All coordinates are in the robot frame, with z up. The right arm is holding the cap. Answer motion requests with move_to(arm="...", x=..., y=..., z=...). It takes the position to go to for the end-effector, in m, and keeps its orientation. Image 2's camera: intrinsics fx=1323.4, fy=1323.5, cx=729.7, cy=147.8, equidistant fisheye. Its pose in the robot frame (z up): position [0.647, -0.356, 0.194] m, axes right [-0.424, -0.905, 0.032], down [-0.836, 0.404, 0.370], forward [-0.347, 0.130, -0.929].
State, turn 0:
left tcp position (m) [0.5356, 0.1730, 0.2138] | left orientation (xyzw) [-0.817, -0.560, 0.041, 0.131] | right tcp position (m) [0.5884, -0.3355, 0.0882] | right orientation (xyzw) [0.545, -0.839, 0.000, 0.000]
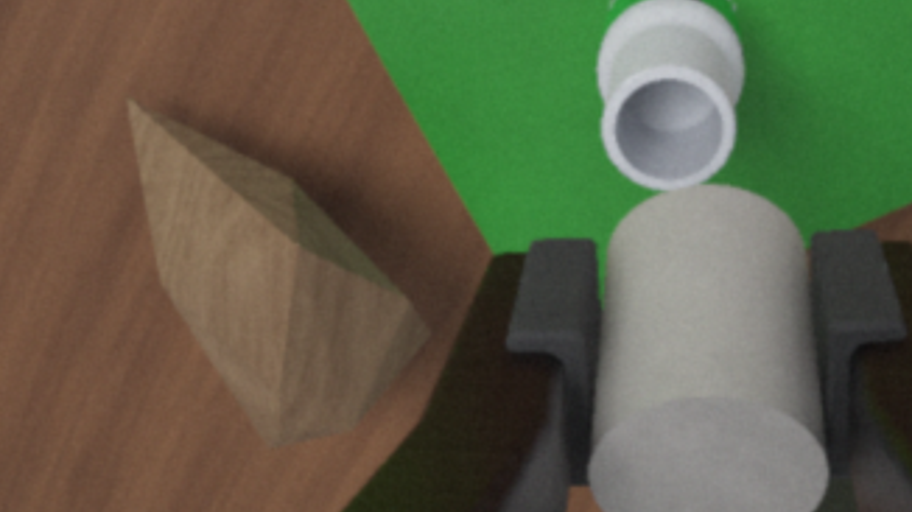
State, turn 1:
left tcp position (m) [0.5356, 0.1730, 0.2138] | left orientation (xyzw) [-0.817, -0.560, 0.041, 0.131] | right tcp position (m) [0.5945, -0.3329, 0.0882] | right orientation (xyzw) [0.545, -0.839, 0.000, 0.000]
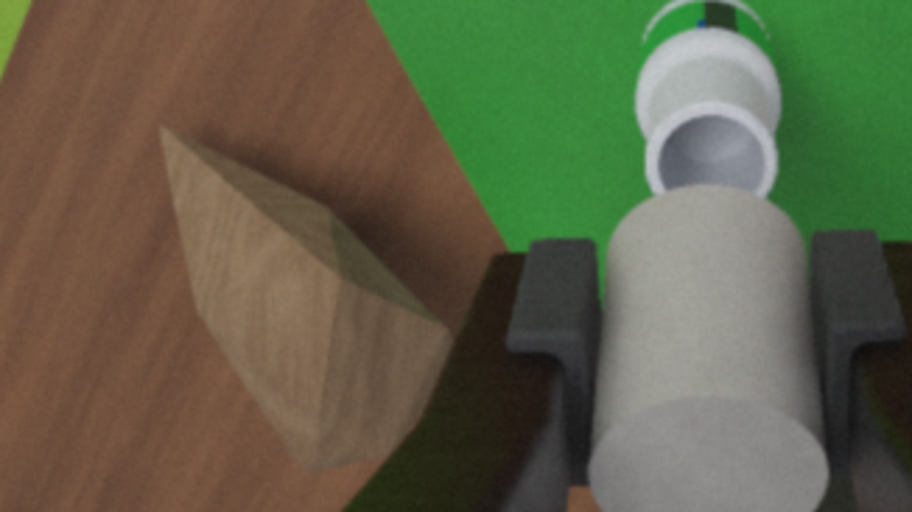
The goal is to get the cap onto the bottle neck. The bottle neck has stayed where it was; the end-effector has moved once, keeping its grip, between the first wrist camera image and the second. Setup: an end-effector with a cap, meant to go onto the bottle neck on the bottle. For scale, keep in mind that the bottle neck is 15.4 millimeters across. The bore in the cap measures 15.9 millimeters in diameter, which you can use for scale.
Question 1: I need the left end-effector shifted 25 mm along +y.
move_to(arm="left", x=0.5356, y=0.1980, z=0.2138)
